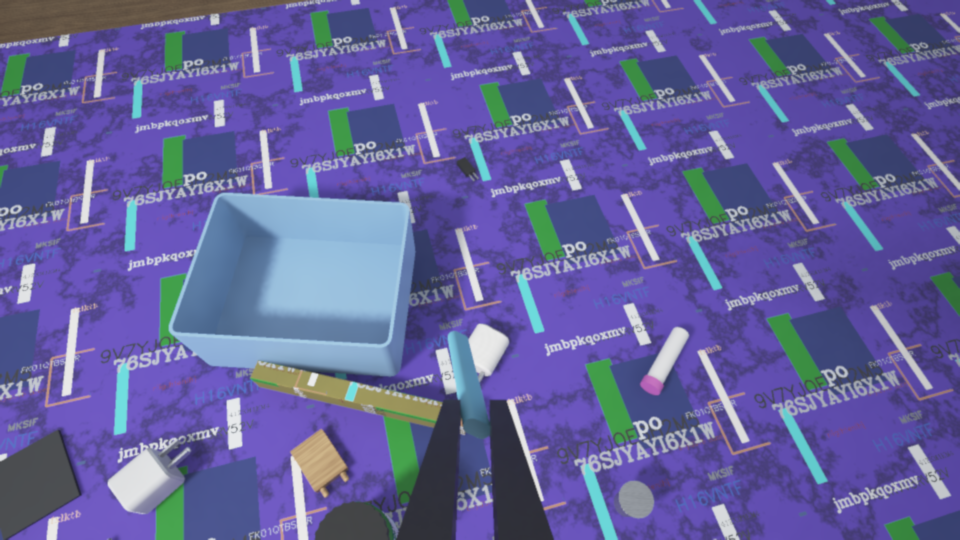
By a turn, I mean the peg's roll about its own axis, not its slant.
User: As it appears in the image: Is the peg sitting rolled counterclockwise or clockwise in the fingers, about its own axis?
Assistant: Clockwise
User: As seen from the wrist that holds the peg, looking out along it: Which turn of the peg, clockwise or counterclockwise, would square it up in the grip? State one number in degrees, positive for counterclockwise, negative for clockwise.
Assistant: 31
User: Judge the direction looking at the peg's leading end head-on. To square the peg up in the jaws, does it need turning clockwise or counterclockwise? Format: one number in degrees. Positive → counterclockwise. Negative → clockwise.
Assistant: -31
